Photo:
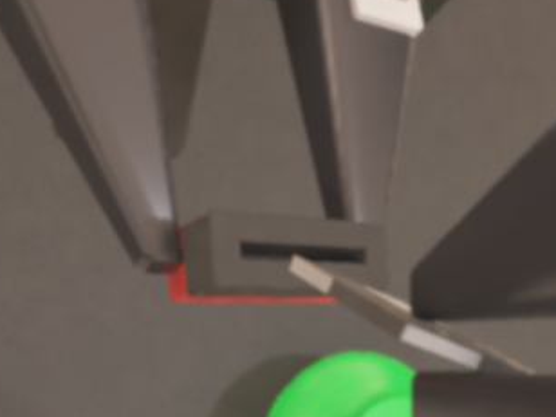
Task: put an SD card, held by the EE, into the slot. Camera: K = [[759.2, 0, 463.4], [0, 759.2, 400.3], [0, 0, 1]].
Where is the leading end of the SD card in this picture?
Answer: [361, 292]
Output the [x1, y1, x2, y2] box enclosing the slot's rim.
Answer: [240, 241, 367, 263]
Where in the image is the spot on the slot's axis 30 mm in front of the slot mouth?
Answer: [401, 221]
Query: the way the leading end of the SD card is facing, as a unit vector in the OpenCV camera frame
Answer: [-0.54, -0.37, 0.76]
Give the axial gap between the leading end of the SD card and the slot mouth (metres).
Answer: 0.028
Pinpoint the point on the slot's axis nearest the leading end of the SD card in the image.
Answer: [392, 224]
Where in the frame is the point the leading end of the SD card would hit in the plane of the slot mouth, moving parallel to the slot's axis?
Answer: [278, 310]
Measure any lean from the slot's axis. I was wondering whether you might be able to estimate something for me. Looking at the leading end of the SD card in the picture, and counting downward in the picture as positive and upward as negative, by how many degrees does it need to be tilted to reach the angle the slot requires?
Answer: +19°
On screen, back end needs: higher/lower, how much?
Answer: Higher, 19°
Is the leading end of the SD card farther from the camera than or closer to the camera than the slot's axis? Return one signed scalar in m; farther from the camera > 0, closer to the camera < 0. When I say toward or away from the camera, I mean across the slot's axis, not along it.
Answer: -0.009
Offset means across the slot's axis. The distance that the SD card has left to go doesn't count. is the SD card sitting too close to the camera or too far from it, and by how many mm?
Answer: too close to the camera, 9 mm
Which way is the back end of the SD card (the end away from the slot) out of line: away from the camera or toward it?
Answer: Toward it
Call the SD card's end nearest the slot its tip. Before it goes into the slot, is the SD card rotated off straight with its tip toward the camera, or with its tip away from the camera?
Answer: It's rotated with its tip away from the camera.
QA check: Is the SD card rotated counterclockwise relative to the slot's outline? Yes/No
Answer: No
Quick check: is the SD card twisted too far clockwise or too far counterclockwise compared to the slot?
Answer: clockwise
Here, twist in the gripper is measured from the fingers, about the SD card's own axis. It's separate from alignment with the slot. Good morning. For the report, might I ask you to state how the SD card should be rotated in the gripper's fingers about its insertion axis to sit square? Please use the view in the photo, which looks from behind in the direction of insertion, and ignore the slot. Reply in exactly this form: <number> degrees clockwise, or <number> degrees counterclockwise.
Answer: 18 degrees counterclockwise
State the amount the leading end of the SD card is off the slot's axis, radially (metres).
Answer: 0.012
